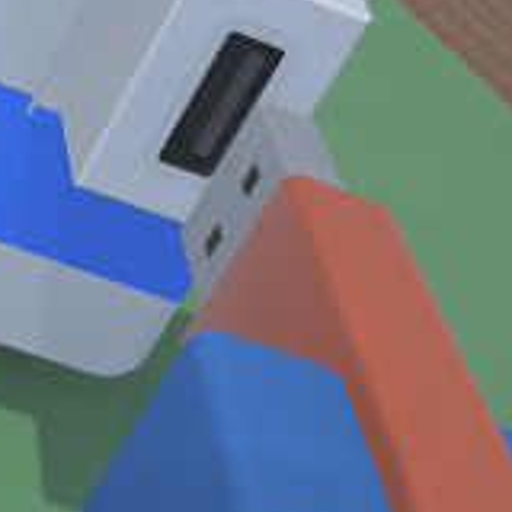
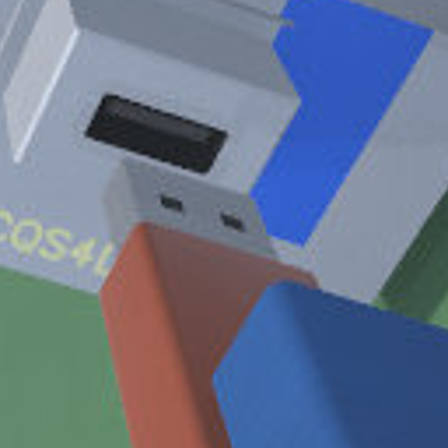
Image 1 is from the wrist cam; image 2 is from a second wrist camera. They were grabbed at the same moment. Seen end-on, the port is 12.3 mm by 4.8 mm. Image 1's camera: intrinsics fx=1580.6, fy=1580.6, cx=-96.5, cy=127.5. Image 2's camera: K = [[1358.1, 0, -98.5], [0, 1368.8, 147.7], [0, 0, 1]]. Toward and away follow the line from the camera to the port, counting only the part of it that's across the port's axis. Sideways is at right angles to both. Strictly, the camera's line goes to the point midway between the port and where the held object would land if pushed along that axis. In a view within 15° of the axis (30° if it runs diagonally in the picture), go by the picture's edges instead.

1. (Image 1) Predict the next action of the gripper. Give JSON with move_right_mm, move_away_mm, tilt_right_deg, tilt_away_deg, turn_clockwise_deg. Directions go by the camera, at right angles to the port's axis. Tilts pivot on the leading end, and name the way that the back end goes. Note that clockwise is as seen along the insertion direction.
{"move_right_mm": 0.0, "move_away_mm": 0.1, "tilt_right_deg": 0, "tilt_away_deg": 0, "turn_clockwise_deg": 0}
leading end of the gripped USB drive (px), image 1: (245, 177)
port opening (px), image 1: (220, 106)
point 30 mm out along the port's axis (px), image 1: (308, 349)
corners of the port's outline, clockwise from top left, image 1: (230, 29), (287, 51), (209, 179), (155, 159)
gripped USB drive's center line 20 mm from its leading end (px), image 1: (309, 353)
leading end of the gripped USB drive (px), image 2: (176, 197)
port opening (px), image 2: (156, 134)
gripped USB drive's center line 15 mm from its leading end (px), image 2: (213, 307)
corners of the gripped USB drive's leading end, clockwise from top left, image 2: (121, 153), (254, 196), (229, 239), (99, 198)
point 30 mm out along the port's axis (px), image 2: (227, 347)
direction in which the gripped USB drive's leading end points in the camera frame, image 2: [-0.01, -0.50, 0.87]
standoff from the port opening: 10.4 mm
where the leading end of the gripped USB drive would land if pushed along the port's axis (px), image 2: (155, 134)
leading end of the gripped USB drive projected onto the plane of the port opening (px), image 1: (219, 105)

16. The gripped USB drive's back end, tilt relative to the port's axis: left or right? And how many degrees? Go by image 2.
right, 0.1°

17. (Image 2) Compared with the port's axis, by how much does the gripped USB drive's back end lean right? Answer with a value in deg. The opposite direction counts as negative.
0.1
